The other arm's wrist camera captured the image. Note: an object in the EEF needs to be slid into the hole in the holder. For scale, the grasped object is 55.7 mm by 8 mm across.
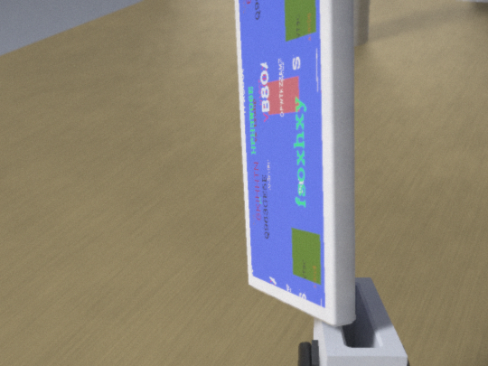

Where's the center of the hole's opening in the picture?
(352, 309)

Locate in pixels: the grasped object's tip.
(295, 303)

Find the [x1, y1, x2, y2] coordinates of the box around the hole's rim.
[331, 282, 381, 346]

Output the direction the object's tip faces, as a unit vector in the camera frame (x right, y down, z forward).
[0.03, 0.97, 0.23]

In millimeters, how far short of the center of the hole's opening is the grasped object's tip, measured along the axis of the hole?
2 mm

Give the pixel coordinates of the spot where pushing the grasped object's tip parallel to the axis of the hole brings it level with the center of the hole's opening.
(295, 309)

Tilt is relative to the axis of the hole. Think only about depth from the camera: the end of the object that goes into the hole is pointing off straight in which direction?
Toward the camera

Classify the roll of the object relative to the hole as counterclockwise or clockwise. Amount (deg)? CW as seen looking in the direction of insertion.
29° counterclockwise

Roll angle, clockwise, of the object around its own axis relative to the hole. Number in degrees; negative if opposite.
-29

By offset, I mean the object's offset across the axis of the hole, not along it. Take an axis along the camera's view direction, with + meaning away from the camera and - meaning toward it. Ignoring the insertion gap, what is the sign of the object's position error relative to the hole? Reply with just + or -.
-

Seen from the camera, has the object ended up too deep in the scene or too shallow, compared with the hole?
Too shallow
